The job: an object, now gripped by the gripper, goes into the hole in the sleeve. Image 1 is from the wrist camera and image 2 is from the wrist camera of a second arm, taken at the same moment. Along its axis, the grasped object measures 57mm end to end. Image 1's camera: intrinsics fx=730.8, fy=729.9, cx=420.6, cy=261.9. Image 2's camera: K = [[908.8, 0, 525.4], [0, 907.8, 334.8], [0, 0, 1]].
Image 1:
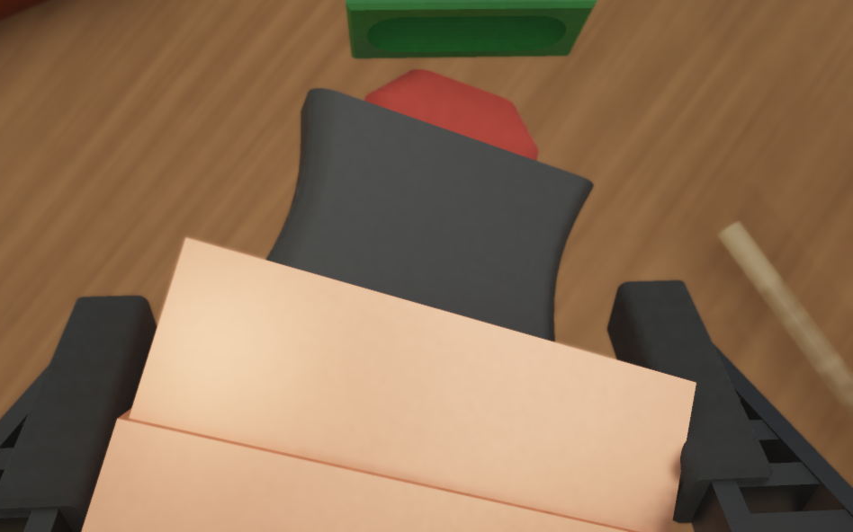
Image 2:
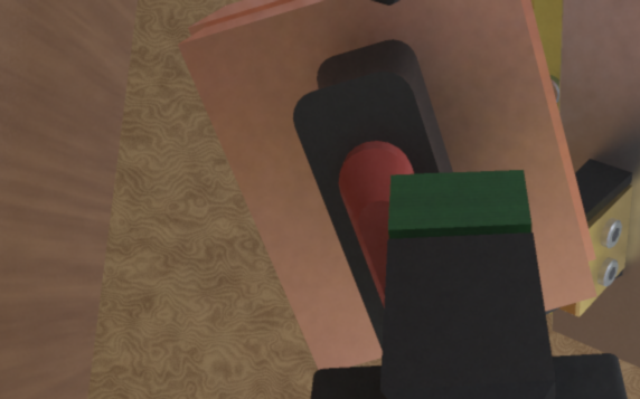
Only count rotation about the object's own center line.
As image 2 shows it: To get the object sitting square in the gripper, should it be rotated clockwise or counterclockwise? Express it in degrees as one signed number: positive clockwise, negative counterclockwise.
14
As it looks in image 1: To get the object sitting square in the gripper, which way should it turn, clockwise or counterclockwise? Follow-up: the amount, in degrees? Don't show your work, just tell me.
14° counterclockwise
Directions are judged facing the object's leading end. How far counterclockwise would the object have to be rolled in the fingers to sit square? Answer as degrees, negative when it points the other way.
-14
